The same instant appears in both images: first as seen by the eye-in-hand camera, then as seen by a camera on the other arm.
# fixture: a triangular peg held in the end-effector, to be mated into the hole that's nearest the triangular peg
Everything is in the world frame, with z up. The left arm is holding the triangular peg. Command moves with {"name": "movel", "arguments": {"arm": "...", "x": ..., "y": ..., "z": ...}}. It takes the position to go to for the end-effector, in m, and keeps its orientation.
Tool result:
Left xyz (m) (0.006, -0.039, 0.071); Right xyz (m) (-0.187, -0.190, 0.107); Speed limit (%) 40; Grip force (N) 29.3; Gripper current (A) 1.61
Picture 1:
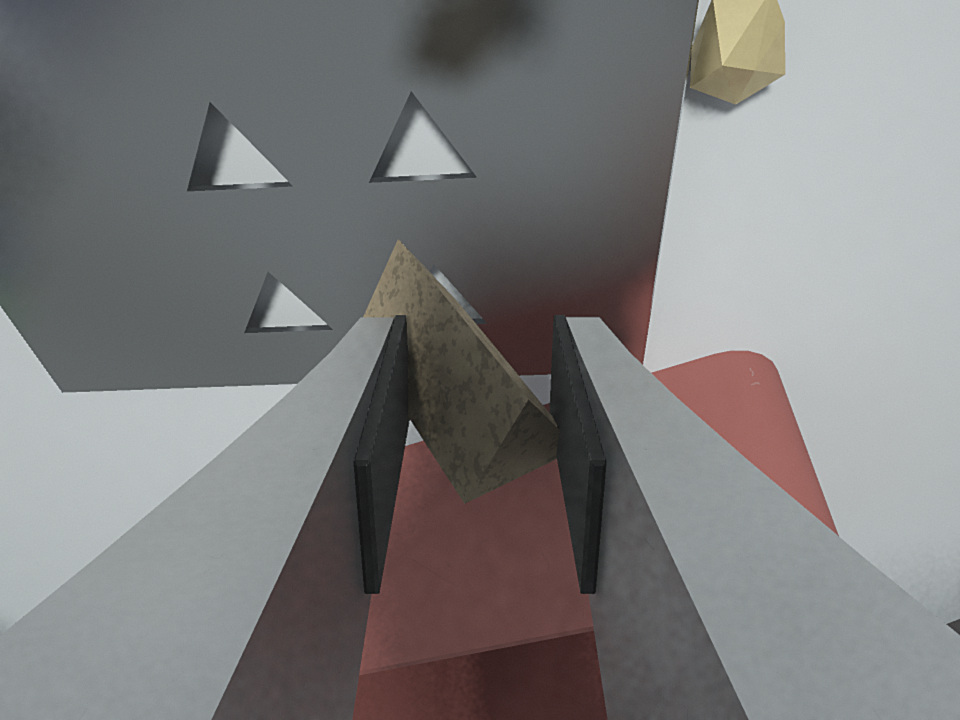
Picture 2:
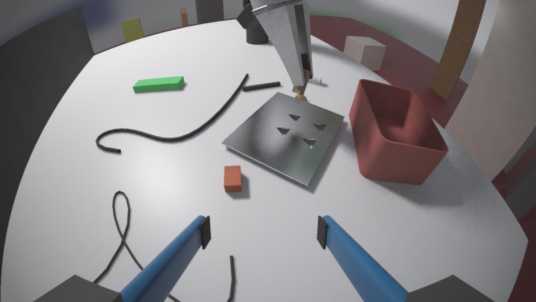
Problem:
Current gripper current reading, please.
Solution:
1.61 A
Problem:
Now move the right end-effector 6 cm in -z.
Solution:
{"name": "movel", "arguments": {"arm": "right", "x": -0.187, "y": -0.190, "z": 0.047}}
